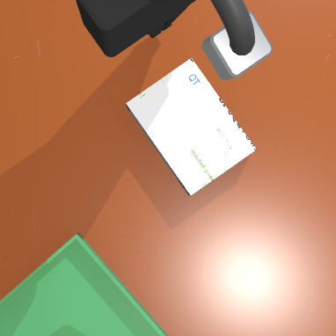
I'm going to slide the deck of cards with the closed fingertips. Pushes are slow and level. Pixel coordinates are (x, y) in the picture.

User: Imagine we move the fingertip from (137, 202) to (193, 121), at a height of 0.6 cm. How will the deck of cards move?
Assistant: It slides along with almost no turn.
